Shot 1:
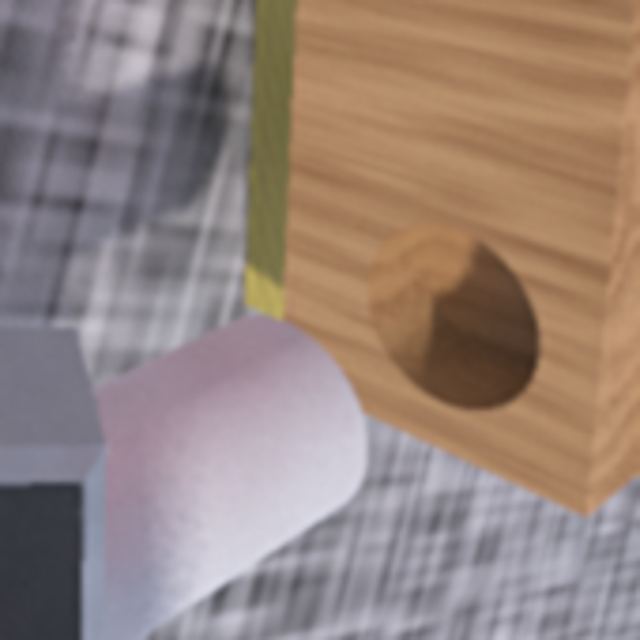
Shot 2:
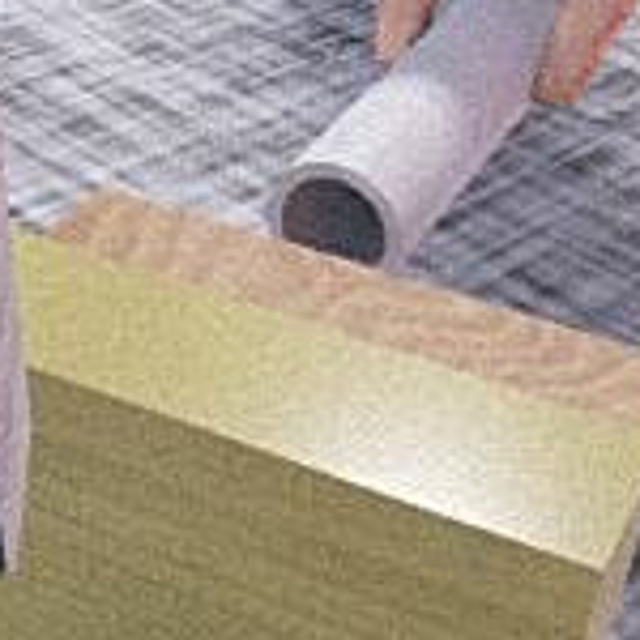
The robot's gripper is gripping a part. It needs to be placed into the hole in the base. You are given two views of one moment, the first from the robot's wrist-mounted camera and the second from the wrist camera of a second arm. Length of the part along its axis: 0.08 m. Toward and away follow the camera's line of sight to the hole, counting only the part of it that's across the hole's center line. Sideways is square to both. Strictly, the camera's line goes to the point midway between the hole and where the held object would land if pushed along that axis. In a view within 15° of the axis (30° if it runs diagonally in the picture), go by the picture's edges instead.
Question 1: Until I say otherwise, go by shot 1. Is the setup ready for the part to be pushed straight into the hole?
Yes. It's lined up and straight, so slide it straight in.
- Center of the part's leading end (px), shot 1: [281, 412]
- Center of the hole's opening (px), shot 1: [449, 317]
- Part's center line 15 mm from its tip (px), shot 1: [170, 475]
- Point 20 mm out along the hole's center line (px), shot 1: [333, 383]
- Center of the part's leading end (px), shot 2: [332, 230]
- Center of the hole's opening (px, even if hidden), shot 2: [224, 348]
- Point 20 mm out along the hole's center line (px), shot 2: [304, 260]
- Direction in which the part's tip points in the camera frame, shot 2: [-0.47, 0.58, -0.67]
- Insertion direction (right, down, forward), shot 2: [-0.47, 0.58, -0.67]
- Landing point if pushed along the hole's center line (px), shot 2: [224, 348]
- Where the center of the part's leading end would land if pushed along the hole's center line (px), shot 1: [448, 317]
